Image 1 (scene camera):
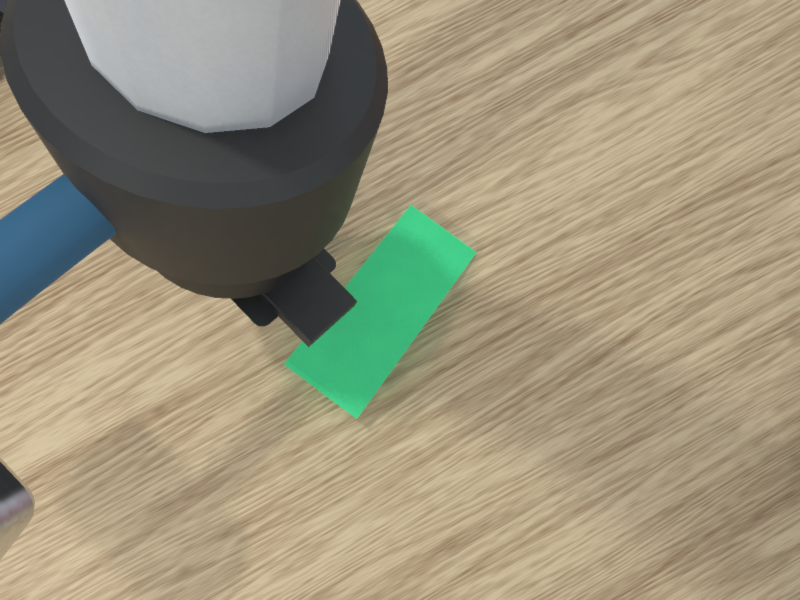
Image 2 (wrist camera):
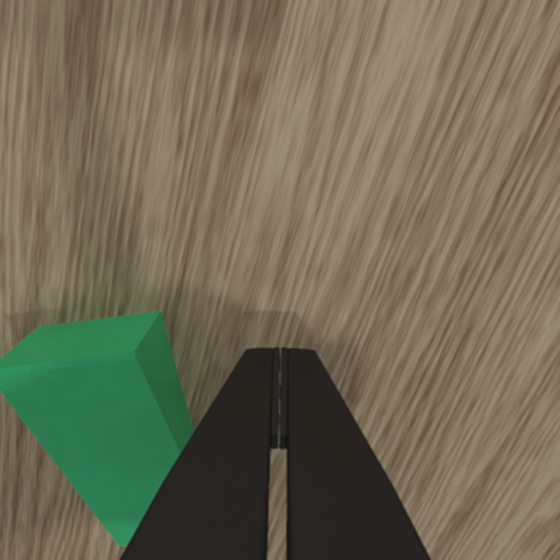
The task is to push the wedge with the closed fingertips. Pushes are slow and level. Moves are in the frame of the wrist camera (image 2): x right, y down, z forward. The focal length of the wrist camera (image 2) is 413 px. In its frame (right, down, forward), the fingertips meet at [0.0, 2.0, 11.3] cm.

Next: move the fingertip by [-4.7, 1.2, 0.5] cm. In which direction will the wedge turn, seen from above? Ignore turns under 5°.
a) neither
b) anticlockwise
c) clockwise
b
